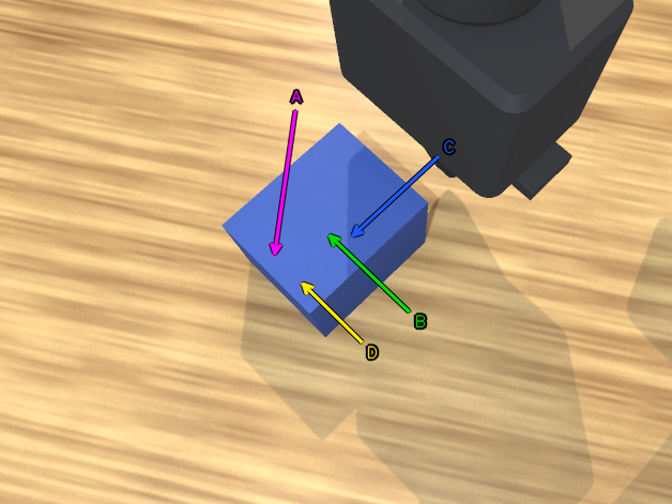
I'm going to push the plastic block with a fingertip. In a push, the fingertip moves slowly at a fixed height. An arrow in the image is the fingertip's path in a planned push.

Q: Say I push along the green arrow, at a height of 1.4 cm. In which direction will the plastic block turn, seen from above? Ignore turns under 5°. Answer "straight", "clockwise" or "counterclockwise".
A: straight
